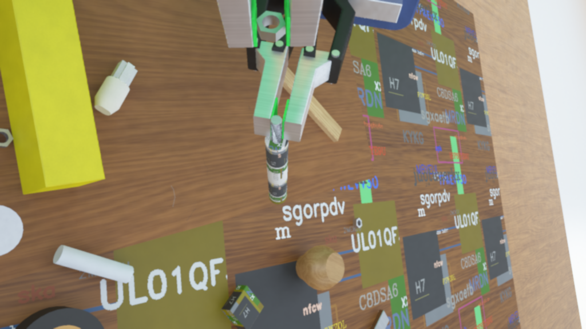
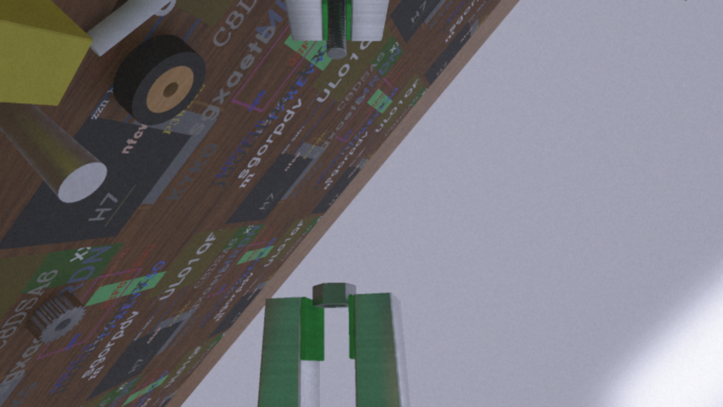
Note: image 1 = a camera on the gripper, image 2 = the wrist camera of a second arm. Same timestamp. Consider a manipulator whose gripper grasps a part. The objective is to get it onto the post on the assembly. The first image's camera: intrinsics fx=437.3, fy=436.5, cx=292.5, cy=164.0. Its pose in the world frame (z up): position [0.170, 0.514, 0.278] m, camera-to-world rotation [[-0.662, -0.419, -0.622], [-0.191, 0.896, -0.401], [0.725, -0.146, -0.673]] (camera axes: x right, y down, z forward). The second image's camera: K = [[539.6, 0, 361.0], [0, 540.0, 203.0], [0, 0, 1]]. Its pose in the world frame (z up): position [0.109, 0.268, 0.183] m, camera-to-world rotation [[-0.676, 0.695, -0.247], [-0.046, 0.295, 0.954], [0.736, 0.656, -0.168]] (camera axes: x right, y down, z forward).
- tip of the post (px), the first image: (276, 119)
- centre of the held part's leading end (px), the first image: (271, 31)
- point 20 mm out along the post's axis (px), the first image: (275, 98)
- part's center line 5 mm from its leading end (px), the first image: (270, 22)
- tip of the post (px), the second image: (336, 54)
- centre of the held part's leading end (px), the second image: (334, 285)
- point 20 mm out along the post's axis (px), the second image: (337, 116)
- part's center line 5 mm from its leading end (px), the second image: (334, 305)
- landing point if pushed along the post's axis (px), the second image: (332, 54)
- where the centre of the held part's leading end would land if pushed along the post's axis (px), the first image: (274, 119)

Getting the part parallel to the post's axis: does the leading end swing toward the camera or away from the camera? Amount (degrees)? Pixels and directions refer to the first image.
0 degrees

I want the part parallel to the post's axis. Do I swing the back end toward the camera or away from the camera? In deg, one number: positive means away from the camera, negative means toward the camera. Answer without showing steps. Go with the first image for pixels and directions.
0

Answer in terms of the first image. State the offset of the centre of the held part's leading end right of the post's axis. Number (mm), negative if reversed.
-1

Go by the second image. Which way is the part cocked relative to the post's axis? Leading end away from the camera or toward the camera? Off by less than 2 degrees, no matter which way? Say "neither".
neither
